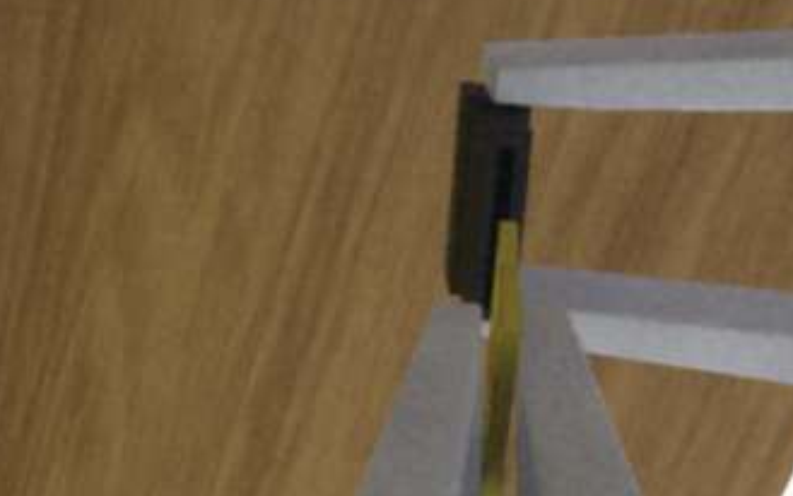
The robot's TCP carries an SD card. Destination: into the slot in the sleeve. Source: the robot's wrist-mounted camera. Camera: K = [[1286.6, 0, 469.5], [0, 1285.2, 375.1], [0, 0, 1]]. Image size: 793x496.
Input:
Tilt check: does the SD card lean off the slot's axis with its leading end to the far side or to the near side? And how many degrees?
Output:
1° to the near side
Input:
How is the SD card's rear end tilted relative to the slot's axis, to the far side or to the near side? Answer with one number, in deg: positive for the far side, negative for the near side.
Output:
+1
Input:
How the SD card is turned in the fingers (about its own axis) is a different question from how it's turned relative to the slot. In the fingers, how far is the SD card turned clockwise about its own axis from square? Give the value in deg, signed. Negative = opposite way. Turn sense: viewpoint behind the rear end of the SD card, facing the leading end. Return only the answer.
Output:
+5
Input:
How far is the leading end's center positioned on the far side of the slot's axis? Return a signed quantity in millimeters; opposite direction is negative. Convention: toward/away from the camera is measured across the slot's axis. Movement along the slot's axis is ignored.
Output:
+1.8
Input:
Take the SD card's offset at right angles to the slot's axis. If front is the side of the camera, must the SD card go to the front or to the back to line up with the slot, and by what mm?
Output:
To the front, 1.8 mm.
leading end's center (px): [499, 308]
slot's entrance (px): [498, 230]
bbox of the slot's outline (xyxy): [482, 147, 516, 308]
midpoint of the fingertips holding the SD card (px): [499, 391]
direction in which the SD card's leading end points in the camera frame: [0.02, -0.45, 0.89]
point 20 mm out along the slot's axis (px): [513, 274]
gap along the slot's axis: 25.7 mm
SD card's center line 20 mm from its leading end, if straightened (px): [517, 370]
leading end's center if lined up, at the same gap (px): [518, 289]
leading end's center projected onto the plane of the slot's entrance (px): [482, 247]
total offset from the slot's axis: 3.5 mm
